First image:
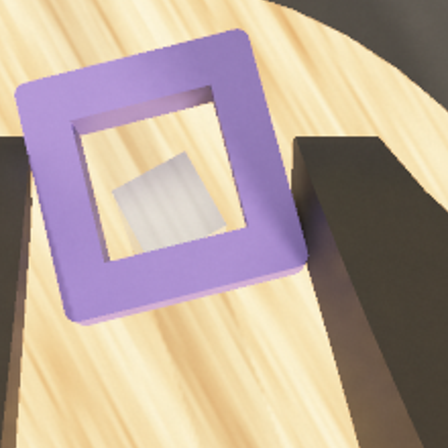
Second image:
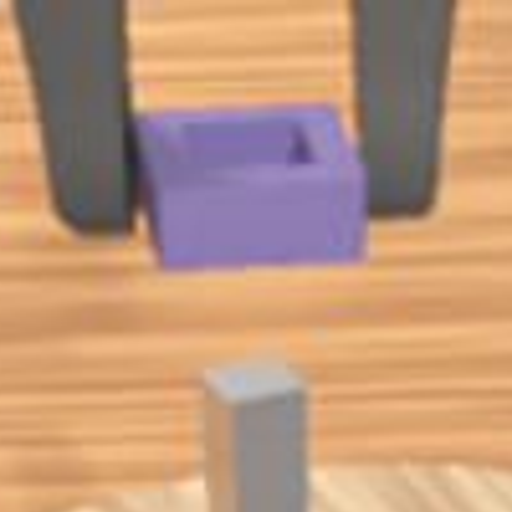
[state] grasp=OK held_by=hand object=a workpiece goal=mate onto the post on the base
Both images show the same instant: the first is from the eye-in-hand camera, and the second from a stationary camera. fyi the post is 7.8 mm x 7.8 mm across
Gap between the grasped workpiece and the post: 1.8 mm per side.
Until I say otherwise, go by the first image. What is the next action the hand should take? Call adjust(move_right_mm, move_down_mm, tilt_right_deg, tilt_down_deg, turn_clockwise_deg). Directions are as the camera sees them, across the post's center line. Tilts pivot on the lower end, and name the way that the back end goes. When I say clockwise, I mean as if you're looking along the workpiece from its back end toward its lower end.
adjust(0.2, -0.1, 2, -1, -15)
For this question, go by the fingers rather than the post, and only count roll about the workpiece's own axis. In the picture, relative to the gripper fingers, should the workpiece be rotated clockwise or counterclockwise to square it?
It should be rotated clockwise.
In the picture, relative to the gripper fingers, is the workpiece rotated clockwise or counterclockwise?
It's rotated counterclockwise.
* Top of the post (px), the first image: (168,208)
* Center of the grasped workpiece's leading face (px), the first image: (163,185)
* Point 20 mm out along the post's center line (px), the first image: (164,176)
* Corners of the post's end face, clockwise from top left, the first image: (111,191), (185,150), (226,224), (152,266)
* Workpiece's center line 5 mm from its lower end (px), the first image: (160,177)
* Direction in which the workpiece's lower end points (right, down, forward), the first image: [0.10, 0.25, 0.96]
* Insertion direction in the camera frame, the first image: [0.07, 0.27, 0.96]
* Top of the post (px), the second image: (252,378)
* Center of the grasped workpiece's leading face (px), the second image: (247,226)
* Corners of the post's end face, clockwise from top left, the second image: (199,370), (273,354), (305,386), (230,403)
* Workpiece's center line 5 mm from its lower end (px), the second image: (247,174)
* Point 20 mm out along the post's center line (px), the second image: (243,177)
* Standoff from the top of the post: 15.3 mm
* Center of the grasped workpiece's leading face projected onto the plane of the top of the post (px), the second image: (254,378)
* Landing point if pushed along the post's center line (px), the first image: (166,208)
